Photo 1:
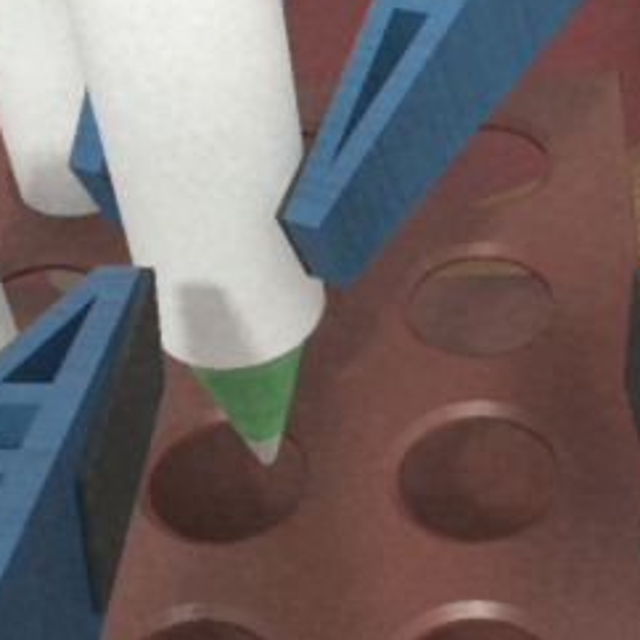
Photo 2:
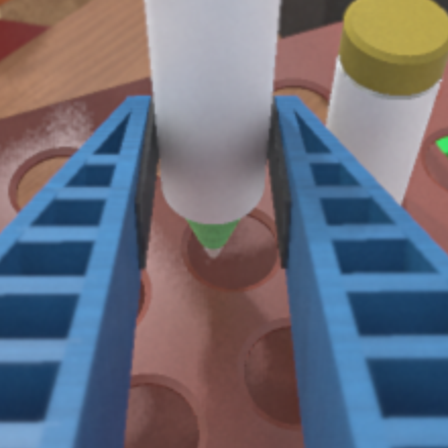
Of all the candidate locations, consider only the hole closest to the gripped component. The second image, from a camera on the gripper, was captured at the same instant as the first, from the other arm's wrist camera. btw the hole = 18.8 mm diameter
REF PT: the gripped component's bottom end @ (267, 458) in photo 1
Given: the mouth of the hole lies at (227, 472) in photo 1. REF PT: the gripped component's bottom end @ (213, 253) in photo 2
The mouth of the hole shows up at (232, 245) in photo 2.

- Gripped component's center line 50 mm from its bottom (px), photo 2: (212, 78)
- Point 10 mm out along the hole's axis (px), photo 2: (233, 218)
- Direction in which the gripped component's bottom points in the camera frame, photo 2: [-0.01, 0.65, 0.76]
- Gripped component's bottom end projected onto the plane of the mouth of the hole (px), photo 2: (213, 257)
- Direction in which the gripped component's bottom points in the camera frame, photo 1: [0.06, 0.71, 0.70]
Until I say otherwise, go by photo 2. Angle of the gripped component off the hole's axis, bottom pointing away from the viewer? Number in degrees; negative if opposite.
0.0
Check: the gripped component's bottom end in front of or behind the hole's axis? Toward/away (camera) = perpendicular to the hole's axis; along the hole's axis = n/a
In front
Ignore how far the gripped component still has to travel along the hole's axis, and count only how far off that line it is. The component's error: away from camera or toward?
Toward the camera.
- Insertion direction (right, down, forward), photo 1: [0.06, 0.71, 0.70]
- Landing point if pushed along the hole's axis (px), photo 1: (269, 465)
